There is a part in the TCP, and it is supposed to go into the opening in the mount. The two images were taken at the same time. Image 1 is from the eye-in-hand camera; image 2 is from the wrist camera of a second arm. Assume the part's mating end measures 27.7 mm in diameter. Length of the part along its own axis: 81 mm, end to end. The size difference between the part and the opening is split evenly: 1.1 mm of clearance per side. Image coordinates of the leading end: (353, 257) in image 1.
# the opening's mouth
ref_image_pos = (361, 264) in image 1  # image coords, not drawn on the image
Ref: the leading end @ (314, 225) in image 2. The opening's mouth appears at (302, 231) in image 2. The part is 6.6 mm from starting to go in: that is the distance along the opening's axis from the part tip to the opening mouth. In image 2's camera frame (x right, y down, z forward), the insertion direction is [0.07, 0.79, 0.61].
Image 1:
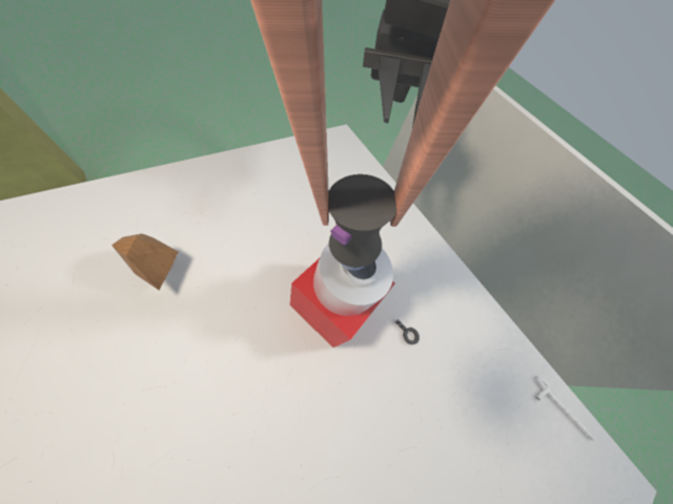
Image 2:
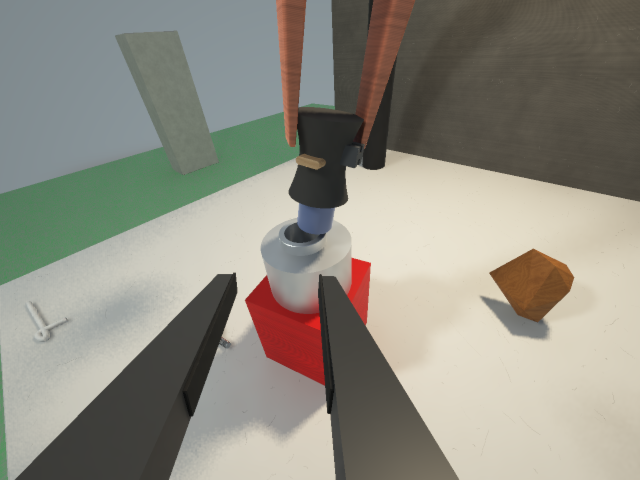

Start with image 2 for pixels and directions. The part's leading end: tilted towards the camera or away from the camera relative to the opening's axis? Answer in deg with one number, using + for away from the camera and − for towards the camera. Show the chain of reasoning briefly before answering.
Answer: Leading end at (314, 225)
50 mm back along its center line: (322, 163)
If it were straight, that would be at (308, 164)
The difference has a component of 1.0 px away from the camera
At about 0.57 px/mm, that's 1.0 / 0.57 = 1.8 mm
Its top leans asin(1.8 / 50) = 2° that way, so its leading end points towards the camera
Answer: -2
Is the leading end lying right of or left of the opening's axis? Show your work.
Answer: Leading end at (314, 225), opening at (302, 231)
Gap along the axis ≈ 6.6 mm
Pushed straight in, it lands at (315, 231)
Its miss has a component of 12.7 px right
Scale that way ≈ 1.23 px/mm
Offset = 12.7 / 1.23 = 10.3 mm
Answer: Right
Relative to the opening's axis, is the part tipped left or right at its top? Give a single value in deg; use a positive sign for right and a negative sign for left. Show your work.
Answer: Leading end at (314, 225)
50 mm back along its center line: (322, 163)
If it were straight, that would be at (308, 164)
The difference has a component of 14.0 px right
At about 1.46 px/mm, that's 14.0 / 1.46 = 9.6 mm
Its top leans asin(9.6 / 50) = 11° that way, so its leading end points left
Answer: 11
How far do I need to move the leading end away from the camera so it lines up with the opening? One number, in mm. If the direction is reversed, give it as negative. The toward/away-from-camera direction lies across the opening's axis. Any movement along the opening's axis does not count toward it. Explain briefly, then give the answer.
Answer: Image 2: leading end at (314, 225), opening at (302, 231)
Image 1: leading end at (353, 257), opening at (361, 264)
Let g be the gap along the axis, d the offset away from image 2's camera, and s the offset to the right in image 2
s ≈ 10.3 mm
In image 2 it looks 3.7 mm out along the axis: 0.81 g + 0.58 d - 0.02 s = 3.7
In image 1 it looks 1.3 mm out along the axis: 0.5 g - 0.78 d - 0.38 s = 1.3
Solving: g = 6.6 mm, d = -2.5 mm
Answer: 2.5
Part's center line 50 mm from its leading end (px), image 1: (357, 227)
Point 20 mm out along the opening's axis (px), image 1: (368, 255)
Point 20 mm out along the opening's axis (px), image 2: (299, 210)
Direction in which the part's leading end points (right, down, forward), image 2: [-0.12, 0.82, 0.57]
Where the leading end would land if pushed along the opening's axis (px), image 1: (351, 260)
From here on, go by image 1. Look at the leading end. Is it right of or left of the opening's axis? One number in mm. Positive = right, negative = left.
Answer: -9.8
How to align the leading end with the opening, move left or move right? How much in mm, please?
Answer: Right, 9.8 mm
